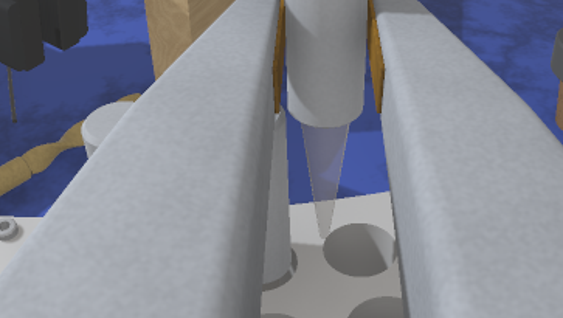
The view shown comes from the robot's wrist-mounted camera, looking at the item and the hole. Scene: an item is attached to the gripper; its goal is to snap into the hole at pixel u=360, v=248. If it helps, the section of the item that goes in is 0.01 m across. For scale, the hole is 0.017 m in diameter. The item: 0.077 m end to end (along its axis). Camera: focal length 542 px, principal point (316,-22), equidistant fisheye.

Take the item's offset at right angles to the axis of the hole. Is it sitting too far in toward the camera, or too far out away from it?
Too far out away from it

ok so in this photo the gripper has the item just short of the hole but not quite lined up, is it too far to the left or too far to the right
too far to the left
